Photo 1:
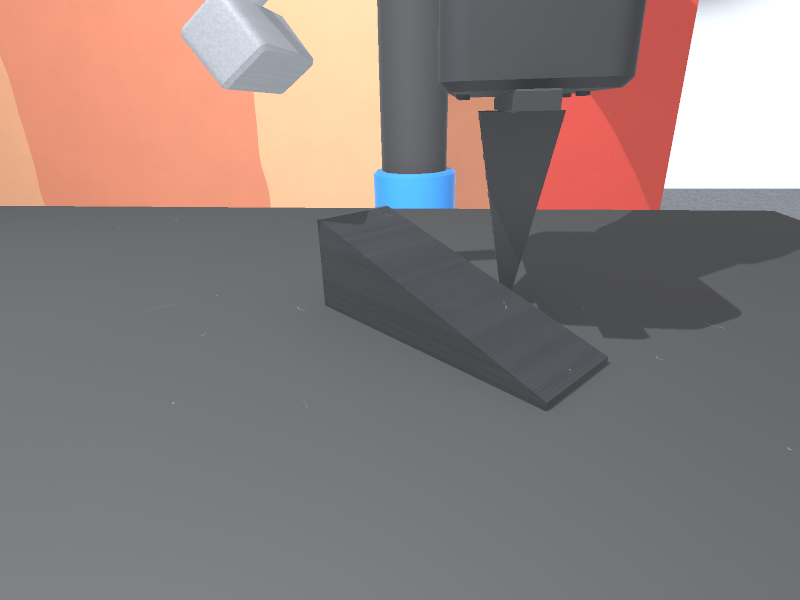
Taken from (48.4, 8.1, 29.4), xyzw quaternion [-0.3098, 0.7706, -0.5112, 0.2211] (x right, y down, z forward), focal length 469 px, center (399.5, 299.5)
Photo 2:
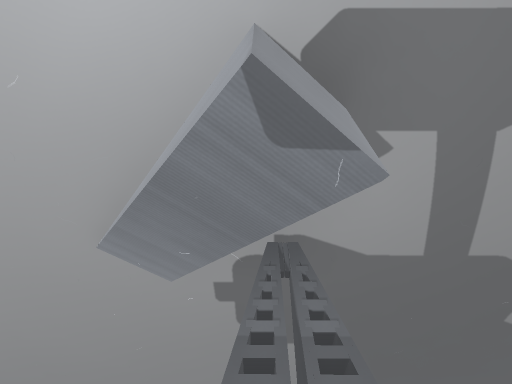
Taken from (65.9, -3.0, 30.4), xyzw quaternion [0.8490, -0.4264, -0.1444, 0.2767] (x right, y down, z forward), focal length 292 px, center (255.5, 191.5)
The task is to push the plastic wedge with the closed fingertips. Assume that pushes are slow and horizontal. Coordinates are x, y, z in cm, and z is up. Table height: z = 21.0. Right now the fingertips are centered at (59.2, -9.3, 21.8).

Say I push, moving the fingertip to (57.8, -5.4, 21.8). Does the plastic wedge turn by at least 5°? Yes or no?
Yes

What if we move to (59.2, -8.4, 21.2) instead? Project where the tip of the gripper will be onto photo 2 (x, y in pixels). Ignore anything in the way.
(265, 226)

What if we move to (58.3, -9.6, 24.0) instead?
(279, 304)

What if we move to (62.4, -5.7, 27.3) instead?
(261, 290)

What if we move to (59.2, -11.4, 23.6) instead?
(325, 301)

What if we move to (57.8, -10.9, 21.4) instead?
(289, 270)
